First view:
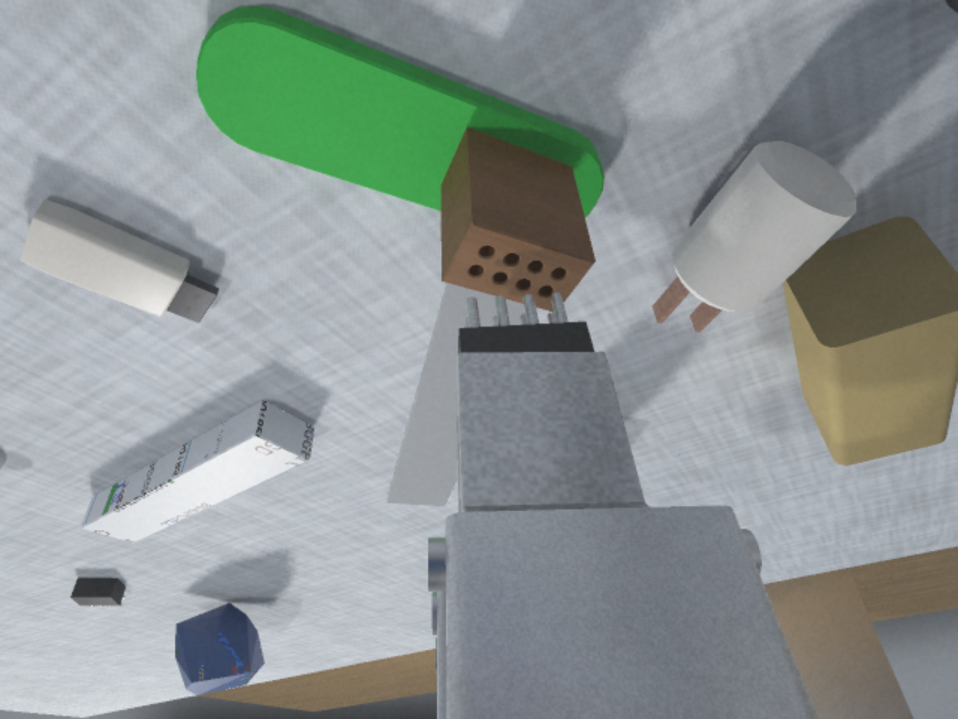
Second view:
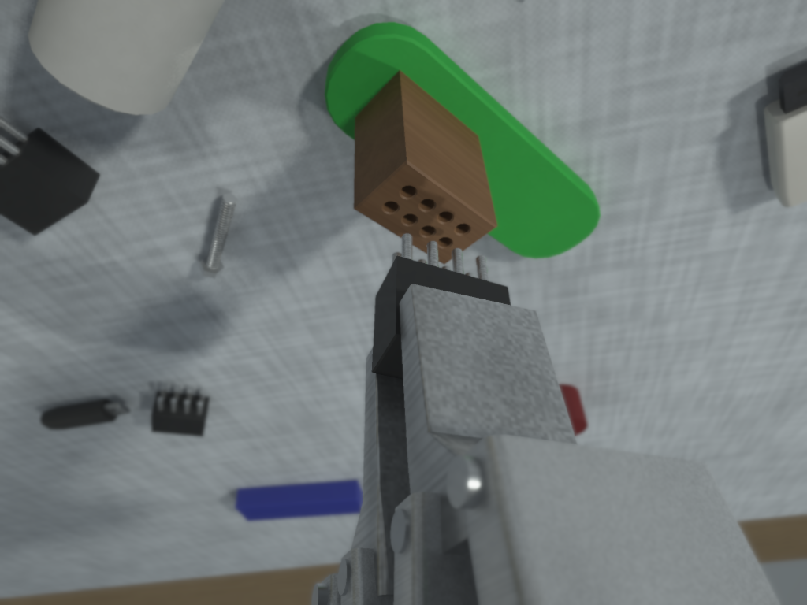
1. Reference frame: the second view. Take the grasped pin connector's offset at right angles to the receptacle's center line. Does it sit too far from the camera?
Yes.
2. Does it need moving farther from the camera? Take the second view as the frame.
No.
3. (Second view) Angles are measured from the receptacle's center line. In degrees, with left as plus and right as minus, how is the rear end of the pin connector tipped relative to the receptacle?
+2°
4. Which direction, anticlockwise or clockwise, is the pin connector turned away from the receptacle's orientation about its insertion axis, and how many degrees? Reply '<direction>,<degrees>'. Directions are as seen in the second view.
anticlockwise,21
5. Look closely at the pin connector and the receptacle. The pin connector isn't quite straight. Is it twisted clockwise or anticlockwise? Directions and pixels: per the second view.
anticlockwise
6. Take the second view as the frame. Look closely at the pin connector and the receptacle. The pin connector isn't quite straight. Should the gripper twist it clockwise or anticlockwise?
clockwise
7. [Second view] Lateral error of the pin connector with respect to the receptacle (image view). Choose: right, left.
Right
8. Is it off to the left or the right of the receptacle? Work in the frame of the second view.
right
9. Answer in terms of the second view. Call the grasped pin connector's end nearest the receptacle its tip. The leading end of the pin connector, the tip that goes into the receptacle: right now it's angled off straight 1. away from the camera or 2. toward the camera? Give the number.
1
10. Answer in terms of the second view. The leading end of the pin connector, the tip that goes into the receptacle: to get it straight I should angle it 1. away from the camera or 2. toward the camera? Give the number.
2
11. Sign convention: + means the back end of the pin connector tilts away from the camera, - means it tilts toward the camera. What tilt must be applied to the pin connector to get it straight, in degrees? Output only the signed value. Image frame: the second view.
+3
